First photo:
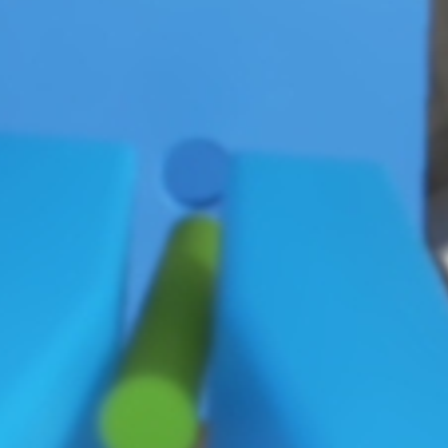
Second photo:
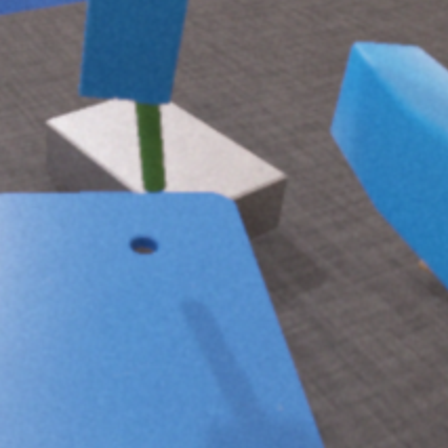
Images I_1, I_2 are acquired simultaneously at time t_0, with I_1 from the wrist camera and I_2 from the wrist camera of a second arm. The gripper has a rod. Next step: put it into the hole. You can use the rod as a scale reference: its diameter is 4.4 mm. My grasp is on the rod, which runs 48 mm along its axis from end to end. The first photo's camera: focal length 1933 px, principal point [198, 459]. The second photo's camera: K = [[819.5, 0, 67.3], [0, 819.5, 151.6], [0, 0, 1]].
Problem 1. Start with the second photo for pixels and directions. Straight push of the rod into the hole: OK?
No. Tilt the rod's tail end 8° right and 2° away from the camera, pivoting on its tip. Move the rod 1 mm left and 1 mm toward the camera. Then guide it straight in.
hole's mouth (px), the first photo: [196, 177]
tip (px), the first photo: [197, 243]
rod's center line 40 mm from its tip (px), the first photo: [158, 382]
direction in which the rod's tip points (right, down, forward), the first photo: [0.05, -0.28, 0.96]
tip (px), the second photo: [154, 186]
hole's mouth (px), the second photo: [144, 244]
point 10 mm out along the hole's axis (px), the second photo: [147, 200]
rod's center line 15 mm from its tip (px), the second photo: [148, 114]
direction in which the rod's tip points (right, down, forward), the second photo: [0.13, 0.83, 0.54]
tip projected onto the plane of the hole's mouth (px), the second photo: [150, 243]
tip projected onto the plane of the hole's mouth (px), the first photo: [201, 191]
